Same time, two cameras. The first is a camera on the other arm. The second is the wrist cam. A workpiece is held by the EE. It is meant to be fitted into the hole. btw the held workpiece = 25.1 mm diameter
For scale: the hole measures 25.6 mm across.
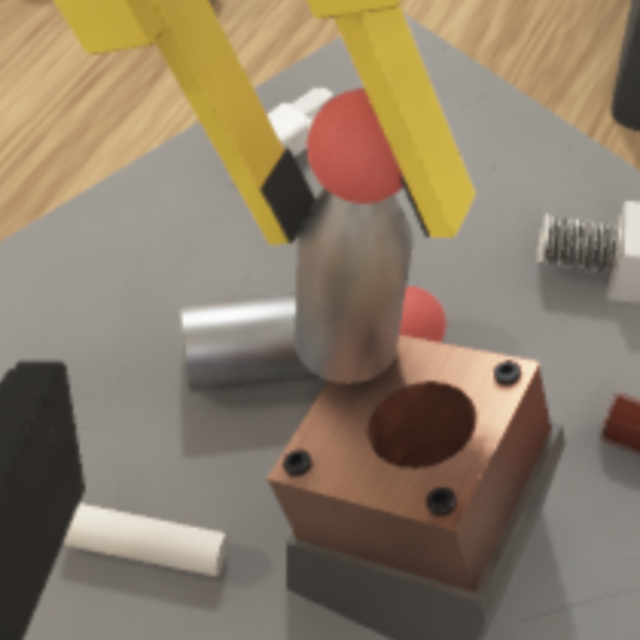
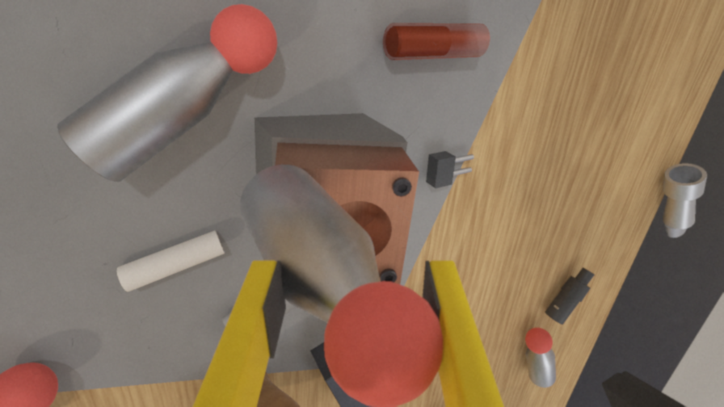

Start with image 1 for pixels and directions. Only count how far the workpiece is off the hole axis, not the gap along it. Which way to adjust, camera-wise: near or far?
Near.

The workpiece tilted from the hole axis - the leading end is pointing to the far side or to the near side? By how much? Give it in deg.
11.6 deg to the far side

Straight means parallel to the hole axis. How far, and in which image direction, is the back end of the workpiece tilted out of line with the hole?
15.2° to the right

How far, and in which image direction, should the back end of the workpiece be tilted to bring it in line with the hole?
15.2° to the left
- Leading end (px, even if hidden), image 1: (346, 342)
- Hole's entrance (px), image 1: (421, 423)
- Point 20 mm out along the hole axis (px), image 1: (403, 365)
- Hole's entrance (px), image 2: (356, 233)
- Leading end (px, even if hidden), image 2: (279, 201)
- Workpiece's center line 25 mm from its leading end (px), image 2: (308, 240)
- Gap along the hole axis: 5 mm
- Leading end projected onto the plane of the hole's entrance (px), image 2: (280, 194)
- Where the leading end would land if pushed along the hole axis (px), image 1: (351, 355)
